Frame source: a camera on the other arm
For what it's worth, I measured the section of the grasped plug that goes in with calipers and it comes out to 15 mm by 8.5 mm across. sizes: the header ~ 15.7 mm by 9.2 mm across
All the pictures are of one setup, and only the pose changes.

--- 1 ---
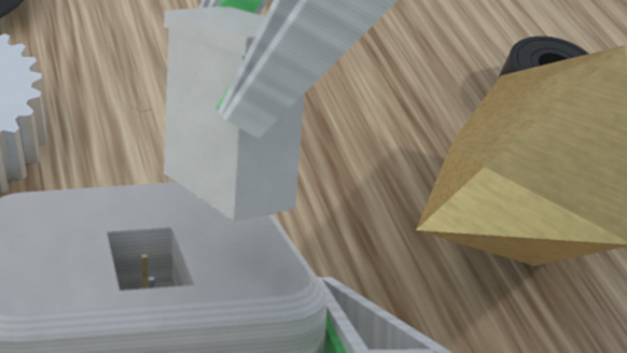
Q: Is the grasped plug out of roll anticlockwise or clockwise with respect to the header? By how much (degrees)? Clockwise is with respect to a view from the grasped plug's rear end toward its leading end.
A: anticlockwise, 21 deg
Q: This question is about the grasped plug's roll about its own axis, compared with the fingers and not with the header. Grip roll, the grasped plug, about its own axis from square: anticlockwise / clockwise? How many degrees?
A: anticlockwise, 21 deg
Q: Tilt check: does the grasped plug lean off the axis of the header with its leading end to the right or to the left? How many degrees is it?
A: left, 3 deg
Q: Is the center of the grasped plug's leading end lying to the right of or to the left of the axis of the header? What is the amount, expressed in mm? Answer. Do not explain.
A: right, 9.9 mm
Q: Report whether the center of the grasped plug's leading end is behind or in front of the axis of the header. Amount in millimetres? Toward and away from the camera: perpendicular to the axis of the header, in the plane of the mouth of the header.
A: in front, 5.2 mm
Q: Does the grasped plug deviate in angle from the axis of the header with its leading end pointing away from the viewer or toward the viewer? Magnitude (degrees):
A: toward, 1 deg
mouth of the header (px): (147,256)

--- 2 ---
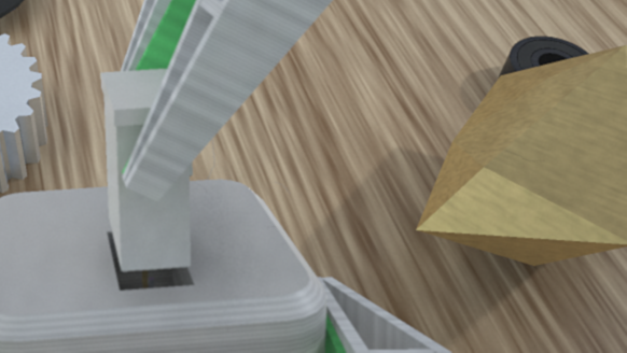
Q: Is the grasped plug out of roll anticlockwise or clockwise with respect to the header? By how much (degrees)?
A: 0 deg
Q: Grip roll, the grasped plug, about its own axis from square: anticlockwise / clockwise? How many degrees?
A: 0 deg
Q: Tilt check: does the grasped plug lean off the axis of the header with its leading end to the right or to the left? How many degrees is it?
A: 0 deg
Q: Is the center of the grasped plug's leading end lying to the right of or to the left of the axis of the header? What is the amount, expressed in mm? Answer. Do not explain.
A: 0.0 mm
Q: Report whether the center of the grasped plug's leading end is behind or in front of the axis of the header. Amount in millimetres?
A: 0.0 mm
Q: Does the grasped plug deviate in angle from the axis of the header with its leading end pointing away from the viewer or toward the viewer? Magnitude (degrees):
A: 0 deg
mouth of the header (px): (147,256)

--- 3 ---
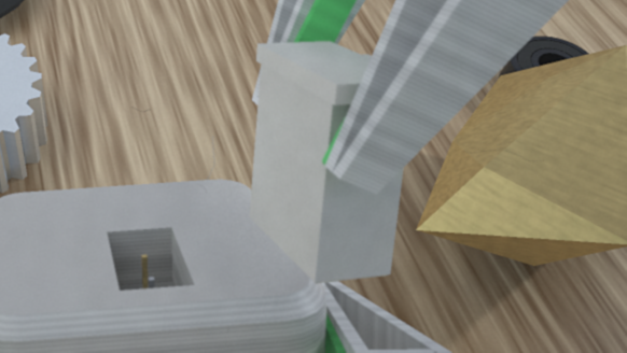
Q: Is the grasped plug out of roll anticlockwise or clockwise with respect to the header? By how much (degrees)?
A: anticlockwise, 10 deg
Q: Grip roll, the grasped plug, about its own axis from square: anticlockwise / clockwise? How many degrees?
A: anticlockwise, 7 deg
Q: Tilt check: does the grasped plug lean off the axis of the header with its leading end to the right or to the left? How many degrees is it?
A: left, 4 deg
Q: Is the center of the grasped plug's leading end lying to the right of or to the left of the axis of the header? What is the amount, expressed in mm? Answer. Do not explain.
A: right, 19.7 mm
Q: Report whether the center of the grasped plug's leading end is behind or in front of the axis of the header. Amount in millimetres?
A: in front, 12.1 mm
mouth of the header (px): (147,256)

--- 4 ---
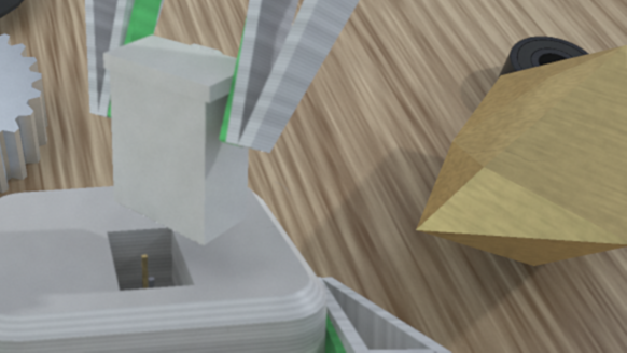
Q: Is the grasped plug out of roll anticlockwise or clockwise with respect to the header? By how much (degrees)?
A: anticlockwise, 39 deg
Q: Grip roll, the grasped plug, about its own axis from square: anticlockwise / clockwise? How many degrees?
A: 0 deg
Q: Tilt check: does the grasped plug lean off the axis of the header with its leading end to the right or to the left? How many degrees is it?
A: left, 1 deg
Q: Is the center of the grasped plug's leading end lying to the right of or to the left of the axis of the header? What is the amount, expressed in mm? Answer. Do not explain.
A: right, 4.2 mm
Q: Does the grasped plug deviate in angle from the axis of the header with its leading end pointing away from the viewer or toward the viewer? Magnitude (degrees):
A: away, 6 deg
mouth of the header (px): (147,256)

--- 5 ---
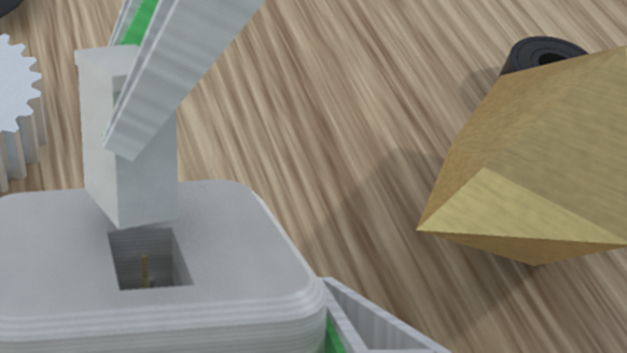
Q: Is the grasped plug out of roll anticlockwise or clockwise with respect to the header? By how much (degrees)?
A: anticlockwise, 13 deg
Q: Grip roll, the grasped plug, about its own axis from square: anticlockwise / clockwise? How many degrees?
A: anticlockwise, 15 deg
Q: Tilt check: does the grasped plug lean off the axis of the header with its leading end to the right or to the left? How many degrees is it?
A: 0 deg
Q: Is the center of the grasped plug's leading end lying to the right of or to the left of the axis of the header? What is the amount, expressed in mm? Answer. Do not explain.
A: left, 2.2 mm
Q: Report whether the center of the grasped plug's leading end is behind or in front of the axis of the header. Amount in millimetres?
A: behind, 7.8 mm
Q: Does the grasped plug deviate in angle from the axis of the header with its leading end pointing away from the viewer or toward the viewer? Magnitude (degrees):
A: toward, 1 deg
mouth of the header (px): (147,256)

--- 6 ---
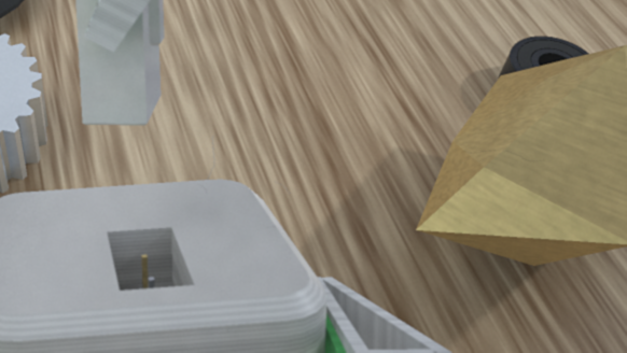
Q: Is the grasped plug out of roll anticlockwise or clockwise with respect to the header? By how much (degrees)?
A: clockwise, 16 deg
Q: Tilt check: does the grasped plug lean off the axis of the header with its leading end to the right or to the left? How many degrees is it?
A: right, 1 deg
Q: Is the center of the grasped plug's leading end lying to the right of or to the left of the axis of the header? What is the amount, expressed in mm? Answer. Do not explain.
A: left, 2.5 mm
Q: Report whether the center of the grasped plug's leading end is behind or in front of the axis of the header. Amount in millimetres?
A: behind, 9.8 mm
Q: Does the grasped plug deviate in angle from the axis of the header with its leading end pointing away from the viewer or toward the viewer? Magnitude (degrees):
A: toward, 3 deg
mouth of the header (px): (147,256)

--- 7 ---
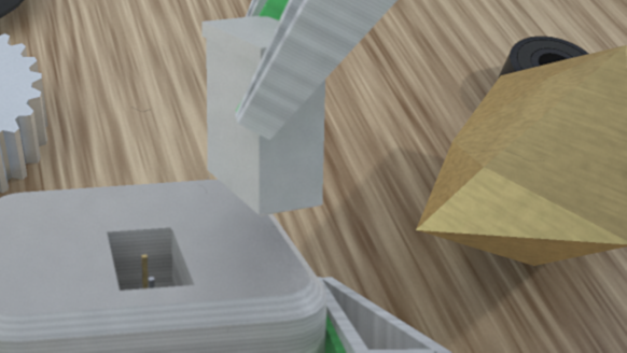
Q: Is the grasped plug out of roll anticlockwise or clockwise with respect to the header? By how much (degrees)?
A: anticlockwise, 11 deg
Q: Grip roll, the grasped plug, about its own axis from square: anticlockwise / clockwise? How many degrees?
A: anticlockwise, 22 deg
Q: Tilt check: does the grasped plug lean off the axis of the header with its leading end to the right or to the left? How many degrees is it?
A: 0 deg
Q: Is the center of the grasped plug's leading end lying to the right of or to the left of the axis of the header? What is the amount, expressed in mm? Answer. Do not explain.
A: right, 14.8 mm
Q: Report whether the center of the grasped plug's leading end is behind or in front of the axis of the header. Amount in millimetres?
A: behind, 3.1 mm
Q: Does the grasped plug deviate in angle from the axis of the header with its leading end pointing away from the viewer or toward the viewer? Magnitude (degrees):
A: 0 deg
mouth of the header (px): (147,256)

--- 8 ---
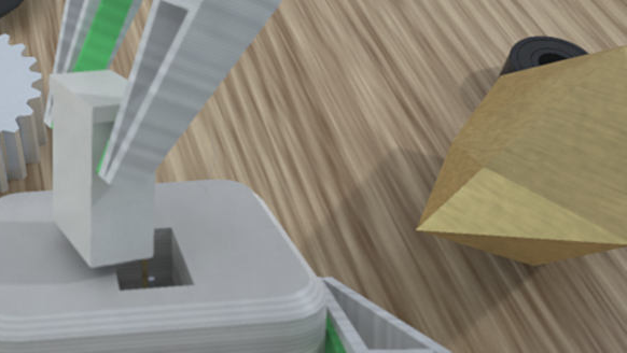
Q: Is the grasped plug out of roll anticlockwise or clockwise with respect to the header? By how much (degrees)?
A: anticlockwise, 16 deg
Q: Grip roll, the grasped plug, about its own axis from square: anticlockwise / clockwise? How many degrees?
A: 0 deg
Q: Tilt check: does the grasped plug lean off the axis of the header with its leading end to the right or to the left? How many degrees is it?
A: left, 3 deg
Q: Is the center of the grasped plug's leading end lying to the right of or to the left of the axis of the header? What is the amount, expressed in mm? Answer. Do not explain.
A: left, 6.2 mm
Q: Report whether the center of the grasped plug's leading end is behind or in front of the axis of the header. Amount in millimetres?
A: behind, 1.9 mm
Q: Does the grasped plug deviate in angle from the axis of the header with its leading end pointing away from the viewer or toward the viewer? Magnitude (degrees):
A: toward, 1 deg
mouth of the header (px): (147,256)
